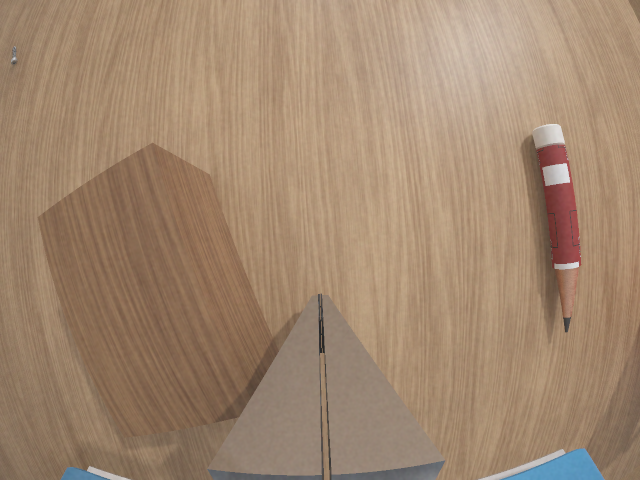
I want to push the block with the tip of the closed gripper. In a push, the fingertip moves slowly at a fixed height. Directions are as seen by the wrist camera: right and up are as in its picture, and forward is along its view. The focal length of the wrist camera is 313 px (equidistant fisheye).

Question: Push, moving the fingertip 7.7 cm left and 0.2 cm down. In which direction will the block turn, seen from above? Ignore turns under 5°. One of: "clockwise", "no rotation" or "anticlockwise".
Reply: clockwise
